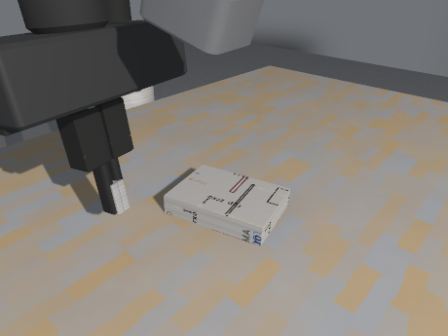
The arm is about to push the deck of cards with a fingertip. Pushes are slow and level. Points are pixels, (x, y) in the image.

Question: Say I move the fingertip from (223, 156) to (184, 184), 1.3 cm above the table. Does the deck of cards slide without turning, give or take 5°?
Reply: No
